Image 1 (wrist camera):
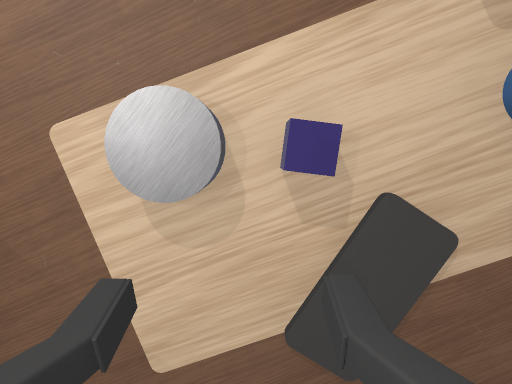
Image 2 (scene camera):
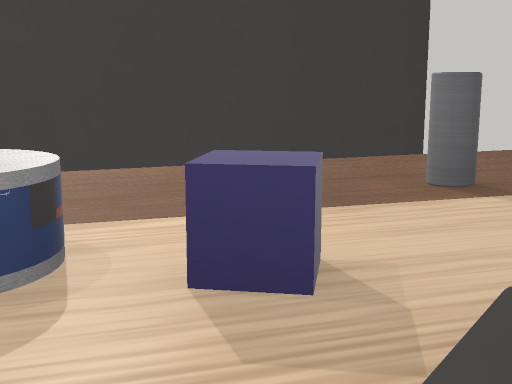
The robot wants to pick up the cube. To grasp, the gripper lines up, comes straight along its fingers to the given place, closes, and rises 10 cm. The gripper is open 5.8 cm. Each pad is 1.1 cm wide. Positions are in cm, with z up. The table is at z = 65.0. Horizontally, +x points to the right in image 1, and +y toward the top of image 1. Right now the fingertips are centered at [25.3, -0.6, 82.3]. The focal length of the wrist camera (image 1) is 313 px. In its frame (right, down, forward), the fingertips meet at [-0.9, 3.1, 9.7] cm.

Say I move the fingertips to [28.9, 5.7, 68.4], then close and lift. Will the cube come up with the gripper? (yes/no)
no
